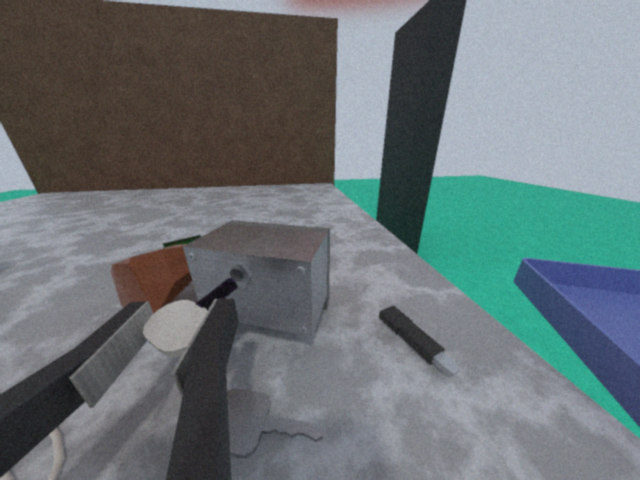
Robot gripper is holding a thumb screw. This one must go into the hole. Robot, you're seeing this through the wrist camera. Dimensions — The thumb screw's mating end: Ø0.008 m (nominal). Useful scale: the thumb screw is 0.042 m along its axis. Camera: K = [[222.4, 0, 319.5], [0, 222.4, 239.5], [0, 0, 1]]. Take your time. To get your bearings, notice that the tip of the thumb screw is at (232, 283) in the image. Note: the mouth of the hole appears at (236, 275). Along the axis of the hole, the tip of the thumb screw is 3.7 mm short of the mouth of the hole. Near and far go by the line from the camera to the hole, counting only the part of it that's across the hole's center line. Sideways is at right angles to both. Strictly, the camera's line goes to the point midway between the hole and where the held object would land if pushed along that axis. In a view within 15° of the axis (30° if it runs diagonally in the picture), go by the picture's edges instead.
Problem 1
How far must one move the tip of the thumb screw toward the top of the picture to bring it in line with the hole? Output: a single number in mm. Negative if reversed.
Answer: 2

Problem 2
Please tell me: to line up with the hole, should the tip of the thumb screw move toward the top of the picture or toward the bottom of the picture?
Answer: Up

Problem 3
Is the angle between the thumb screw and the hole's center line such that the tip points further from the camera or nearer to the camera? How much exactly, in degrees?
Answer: Nearer, 18°

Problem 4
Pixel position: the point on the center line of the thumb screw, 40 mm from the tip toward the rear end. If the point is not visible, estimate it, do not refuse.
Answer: (159, 341)

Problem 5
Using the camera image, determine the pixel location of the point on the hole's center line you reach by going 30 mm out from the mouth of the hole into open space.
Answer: (198, 311)

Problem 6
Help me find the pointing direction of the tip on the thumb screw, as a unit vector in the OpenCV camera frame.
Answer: [0.50, -0.49, 0.71]

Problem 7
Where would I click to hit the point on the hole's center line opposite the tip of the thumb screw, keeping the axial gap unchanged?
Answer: (232, 278)

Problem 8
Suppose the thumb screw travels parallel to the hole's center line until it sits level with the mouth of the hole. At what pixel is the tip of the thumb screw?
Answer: (236, 279)
